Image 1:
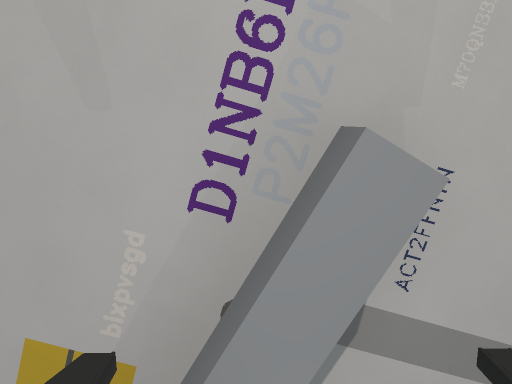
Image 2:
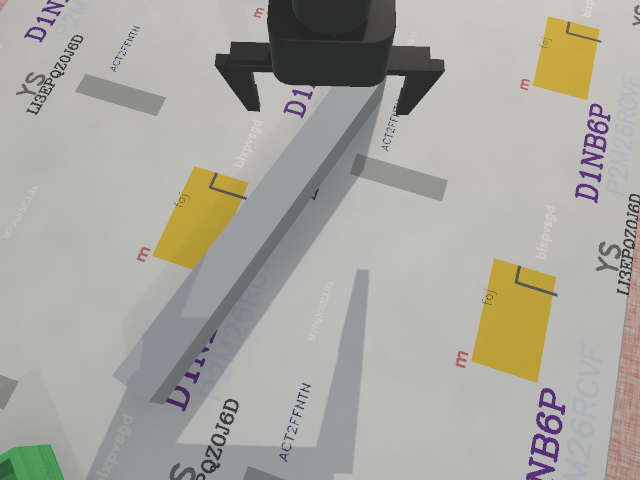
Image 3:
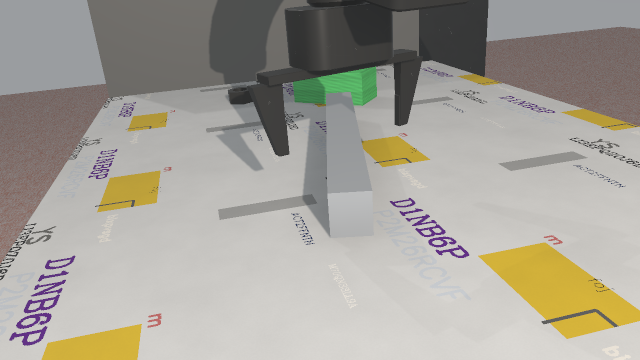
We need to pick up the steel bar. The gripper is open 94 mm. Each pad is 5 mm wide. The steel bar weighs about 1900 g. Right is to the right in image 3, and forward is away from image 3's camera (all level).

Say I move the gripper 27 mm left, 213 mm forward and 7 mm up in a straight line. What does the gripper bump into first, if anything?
Nothing
